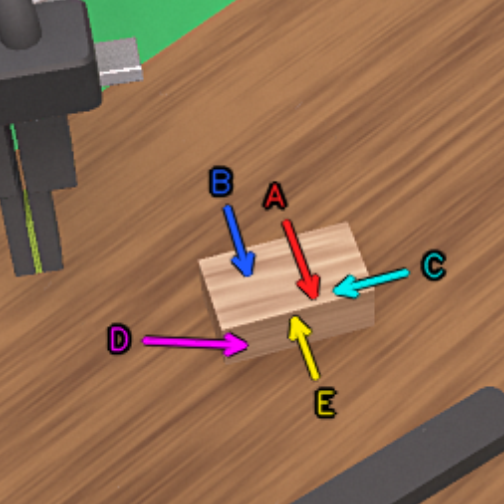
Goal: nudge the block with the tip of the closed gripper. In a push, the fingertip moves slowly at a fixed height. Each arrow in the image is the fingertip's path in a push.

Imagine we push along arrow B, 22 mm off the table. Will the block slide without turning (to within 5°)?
No.
